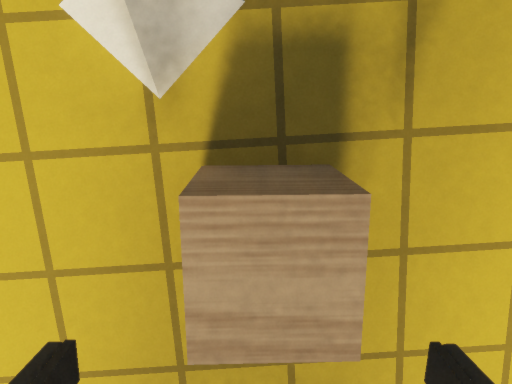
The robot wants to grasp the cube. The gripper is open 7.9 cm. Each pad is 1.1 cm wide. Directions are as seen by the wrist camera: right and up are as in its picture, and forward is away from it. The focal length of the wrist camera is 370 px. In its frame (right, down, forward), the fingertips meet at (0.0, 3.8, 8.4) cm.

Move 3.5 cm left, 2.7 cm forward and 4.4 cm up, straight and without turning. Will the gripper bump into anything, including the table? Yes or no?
Yes
